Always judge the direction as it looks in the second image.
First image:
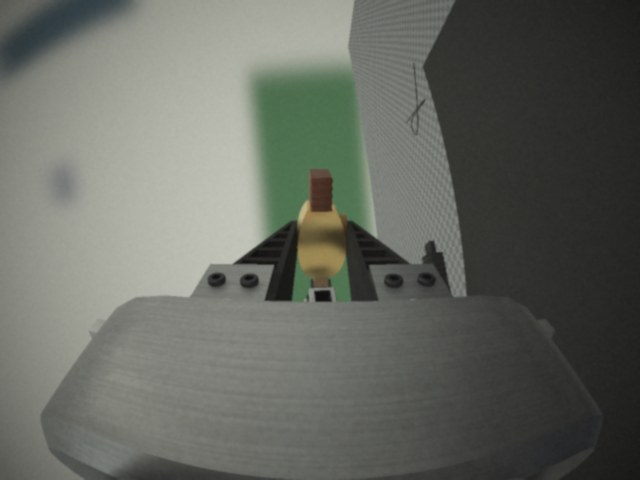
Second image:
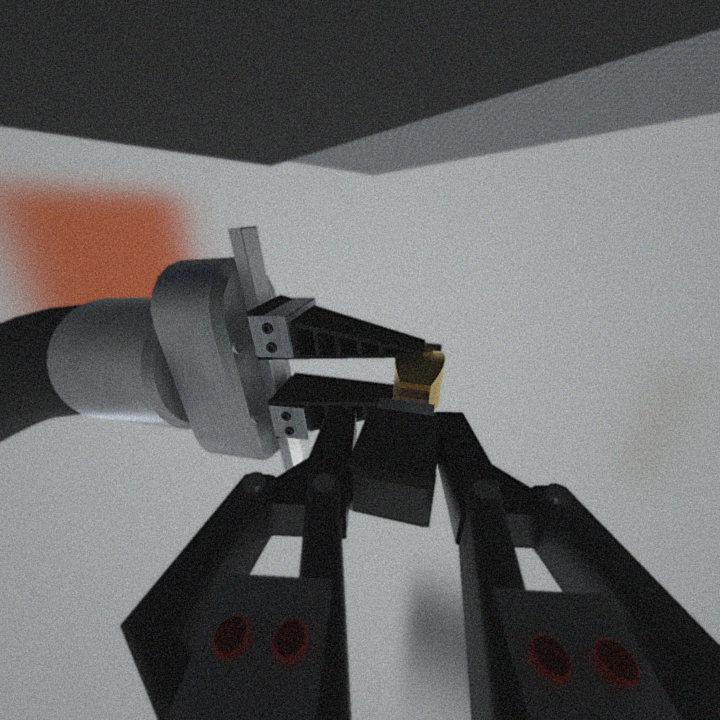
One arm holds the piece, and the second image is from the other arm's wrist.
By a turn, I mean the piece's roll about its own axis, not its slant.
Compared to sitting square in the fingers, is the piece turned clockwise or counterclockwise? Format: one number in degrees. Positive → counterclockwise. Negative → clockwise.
-4.8
